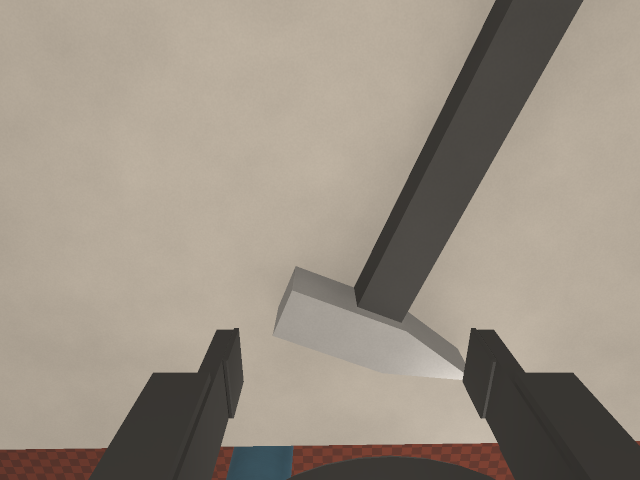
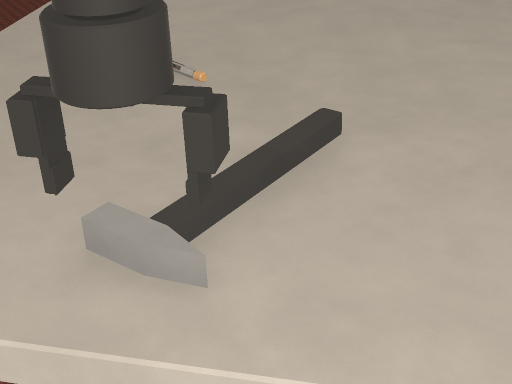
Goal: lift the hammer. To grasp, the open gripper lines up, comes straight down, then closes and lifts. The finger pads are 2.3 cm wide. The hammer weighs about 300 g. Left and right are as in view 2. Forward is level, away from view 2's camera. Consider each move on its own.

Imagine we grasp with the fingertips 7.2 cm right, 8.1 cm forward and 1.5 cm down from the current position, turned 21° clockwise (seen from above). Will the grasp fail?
Yes.

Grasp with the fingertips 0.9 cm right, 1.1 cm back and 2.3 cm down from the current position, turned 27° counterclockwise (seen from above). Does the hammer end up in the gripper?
Yes.

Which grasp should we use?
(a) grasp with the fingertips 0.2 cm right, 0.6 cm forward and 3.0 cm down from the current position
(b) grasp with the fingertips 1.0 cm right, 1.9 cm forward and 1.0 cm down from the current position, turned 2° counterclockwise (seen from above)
(a)

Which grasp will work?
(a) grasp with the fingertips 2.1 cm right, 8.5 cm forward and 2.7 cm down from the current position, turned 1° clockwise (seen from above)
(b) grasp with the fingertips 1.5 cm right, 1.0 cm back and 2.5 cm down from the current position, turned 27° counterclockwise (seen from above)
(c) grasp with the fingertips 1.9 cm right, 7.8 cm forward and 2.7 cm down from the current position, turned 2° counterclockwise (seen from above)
(b)

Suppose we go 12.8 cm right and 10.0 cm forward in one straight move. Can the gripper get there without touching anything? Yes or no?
Yes

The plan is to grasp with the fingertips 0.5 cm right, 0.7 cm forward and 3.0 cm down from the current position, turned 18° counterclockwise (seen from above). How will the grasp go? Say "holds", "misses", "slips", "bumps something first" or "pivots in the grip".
holds

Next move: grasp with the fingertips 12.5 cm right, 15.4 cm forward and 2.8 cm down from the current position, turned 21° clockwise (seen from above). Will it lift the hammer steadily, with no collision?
No

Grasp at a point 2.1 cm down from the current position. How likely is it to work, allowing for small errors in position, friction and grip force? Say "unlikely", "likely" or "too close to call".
too close to call

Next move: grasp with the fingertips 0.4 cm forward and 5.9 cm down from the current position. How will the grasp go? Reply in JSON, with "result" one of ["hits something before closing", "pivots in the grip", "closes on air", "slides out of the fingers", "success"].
{"result": "hits something before closing"}
